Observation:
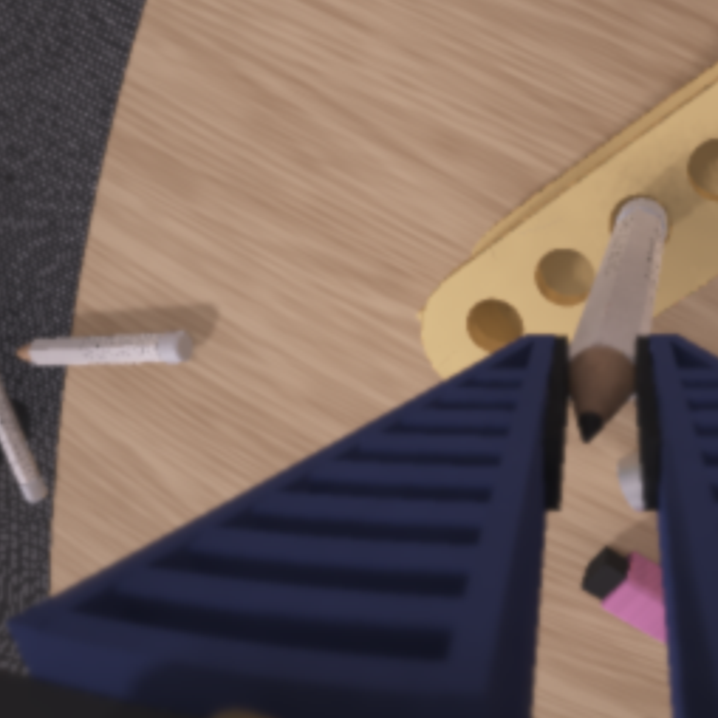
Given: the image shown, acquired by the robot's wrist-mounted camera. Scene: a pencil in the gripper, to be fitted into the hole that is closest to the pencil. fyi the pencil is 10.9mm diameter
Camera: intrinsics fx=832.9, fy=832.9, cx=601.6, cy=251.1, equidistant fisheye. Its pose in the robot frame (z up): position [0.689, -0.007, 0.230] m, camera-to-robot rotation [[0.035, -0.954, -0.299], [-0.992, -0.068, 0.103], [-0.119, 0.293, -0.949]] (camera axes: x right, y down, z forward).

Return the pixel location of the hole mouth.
[640, 225]

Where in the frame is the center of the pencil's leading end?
[643, 221]

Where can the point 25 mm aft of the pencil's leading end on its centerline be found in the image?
[634, 255]

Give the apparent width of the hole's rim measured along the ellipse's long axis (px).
64 px

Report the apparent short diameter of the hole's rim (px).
61 px

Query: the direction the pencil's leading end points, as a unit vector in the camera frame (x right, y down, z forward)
[0.11, -0.29, 0.95]

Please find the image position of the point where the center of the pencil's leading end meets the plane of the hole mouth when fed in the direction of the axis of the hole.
[643, 219]

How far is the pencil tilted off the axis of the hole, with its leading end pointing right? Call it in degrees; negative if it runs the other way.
0

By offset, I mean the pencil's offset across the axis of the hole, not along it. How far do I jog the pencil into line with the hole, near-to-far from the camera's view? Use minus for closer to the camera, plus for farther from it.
+1.5 mm

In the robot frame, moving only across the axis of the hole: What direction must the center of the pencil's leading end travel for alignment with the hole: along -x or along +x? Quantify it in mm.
-x, 1.4 mm

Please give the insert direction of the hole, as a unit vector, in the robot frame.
[0.00, 0.00, -1.00]

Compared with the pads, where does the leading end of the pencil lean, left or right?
Right

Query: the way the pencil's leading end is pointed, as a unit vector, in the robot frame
[0.00, 0.00, -1.00]
